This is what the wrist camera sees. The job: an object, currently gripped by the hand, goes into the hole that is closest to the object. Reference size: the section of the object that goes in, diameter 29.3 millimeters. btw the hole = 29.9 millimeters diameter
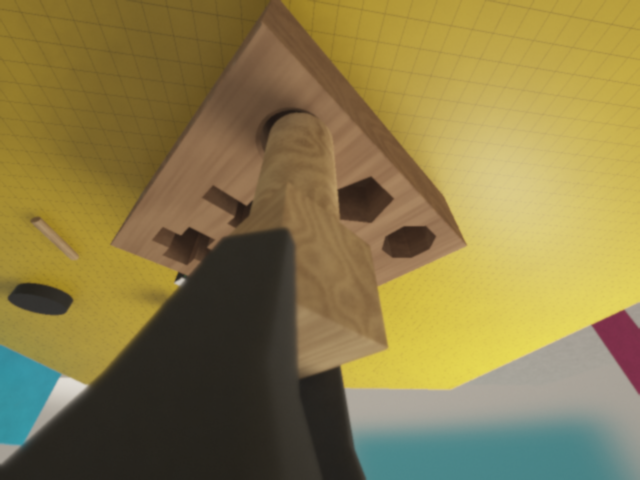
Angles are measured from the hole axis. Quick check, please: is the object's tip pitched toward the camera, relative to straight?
No

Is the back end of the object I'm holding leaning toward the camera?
Yes.

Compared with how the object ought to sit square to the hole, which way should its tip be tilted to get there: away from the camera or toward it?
Toward it

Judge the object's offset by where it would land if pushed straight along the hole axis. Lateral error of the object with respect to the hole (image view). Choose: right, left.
Right

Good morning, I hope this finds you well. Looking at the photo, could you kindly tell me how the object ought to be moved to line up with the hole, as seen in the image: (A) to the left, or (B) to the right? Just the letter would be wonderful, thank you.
A

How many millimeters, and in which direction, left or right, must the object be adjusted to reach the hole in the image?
3.5 mm, left
